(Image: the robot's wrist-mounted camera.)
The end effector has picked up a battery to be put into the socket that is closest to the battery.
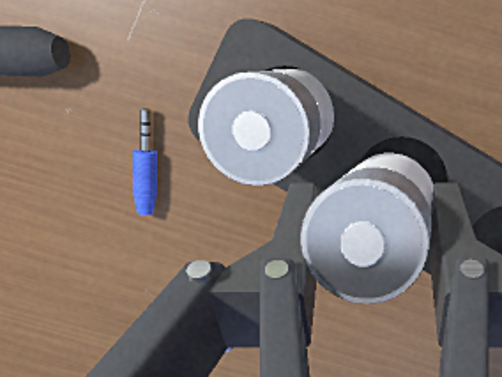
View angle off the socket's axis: 12°
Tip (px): [389, 198]
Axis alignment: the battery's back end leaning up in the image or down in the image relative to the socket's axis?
Up
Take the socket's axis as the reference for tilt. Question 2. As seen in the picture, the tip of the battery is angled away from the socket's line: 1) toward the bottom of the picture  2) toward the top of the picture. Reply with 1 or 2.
1
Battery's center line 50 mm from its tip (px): [363, 243]
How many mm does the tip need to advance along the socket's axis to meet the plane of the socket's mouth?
Unclear when looking along the axis: probably 3 to 20 mm. A look from the side would settle it.
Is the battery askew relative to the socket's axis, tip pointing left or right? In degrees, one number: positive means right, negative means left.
4
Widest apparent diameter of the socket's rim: 94 px
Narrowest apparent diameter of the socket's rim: 91 px
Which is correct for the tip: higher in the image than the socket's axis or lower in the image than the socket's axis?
Lower
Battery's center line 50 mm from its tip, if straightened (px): [381, 257]
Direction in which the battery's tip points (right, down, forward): [0.13, -0.23, 0.96]
